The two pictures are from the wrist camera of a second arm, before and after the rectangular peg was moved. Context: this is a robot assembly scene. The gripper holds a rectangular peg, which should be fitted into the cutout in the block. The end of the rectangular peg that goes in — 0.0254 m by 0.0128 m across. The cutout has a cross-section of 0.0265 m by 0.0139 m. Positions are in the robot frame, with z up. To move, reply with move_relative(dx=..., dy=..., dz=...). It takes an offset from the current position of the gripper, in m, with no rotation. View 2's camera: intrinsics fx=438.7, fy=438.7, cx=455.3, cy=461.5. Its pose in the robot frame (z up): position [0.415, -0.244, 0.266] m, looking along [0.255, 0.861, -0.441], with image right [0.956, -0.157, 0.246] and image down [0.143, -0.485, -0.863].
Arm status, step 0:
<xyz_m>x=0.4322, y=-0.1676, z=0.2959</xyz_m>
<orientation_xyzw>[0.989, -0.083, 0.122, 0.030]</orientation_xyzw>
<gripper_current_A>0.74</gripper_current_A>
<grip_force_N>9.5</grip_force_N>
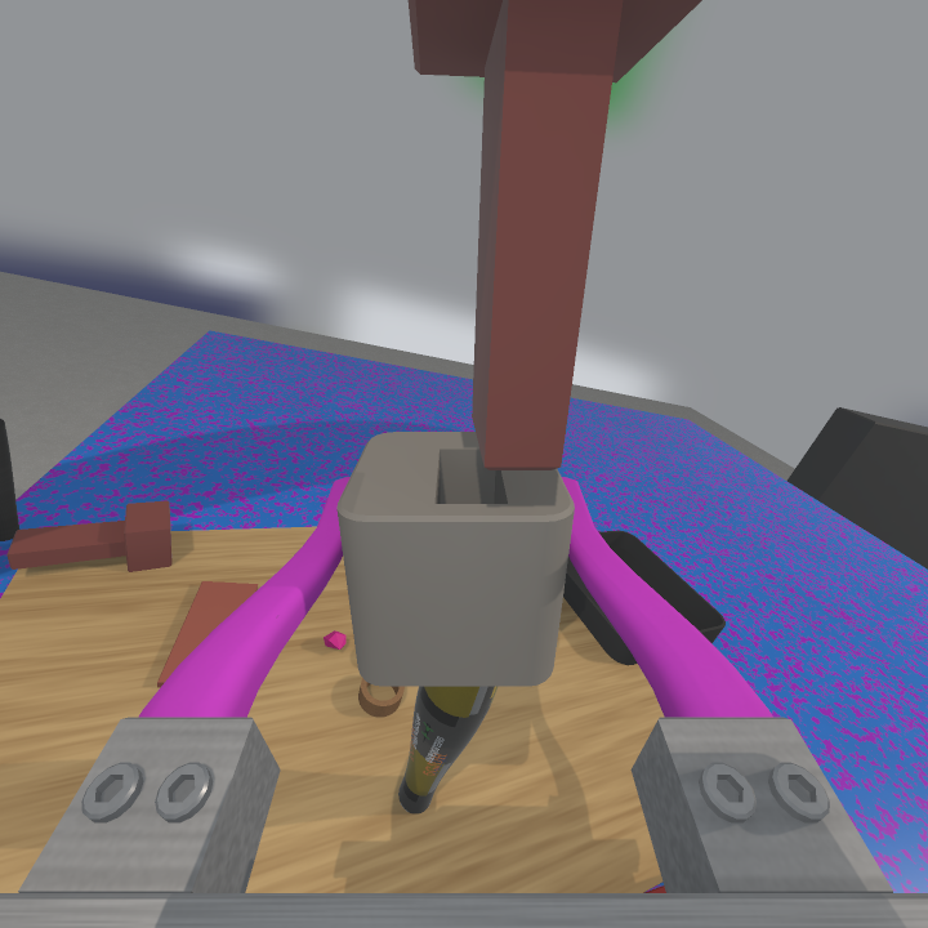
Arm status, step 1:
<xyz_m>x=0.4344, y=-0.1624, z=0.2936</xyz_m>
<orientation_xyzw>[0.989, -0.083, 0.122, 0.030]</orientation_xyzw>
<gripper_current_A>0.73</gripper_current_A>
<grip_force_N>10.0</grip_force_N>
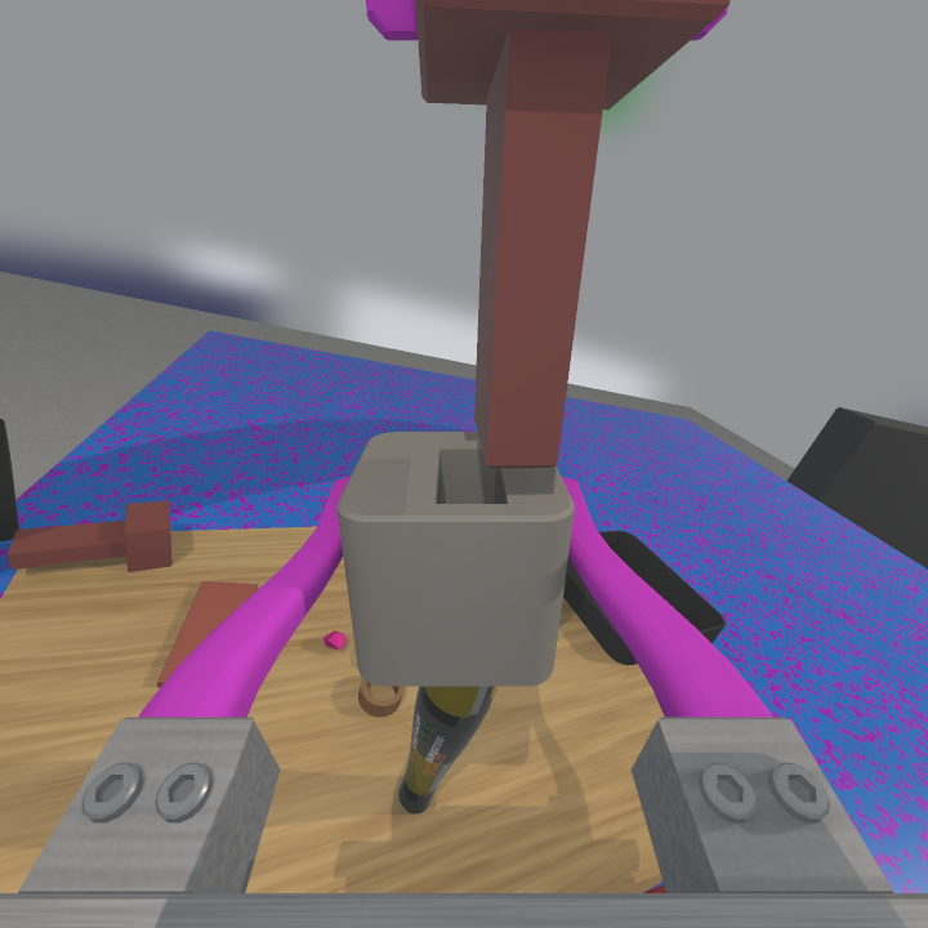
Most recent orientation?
[0.989, -0.083, 0.122, 0.030]

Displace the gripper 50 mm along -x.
move_relative(dx=-0.0500, dy=0.0000, dz=0.0000)
